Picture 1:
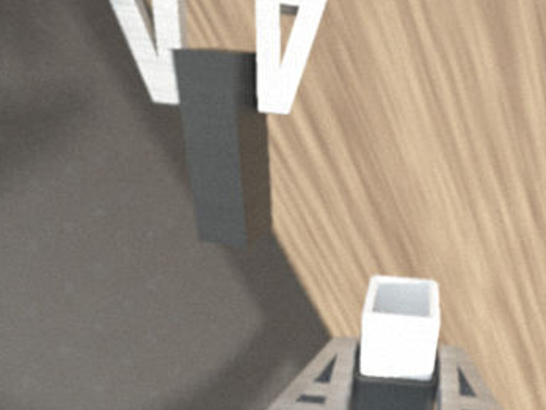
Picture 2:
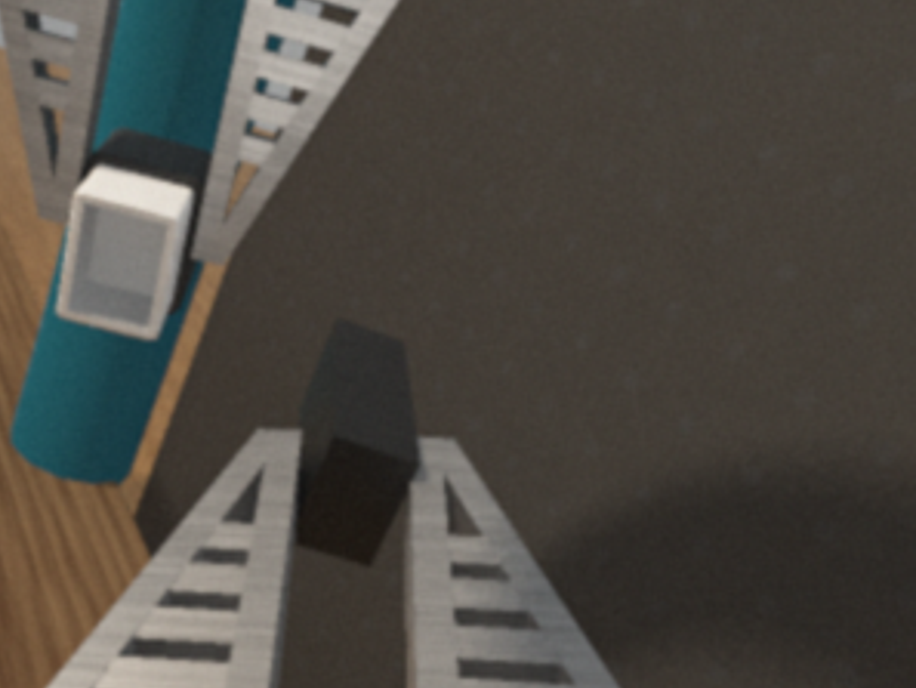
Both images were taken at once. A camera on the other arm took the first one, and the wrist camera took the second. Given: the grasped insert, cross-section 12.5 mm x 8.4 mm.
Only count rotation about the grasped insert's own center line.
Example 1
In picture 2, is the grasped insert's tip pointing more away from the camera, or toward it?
Away
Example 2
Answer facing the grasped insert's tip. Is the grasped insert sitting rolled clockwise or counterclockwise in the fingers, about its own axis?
Counterclockwise
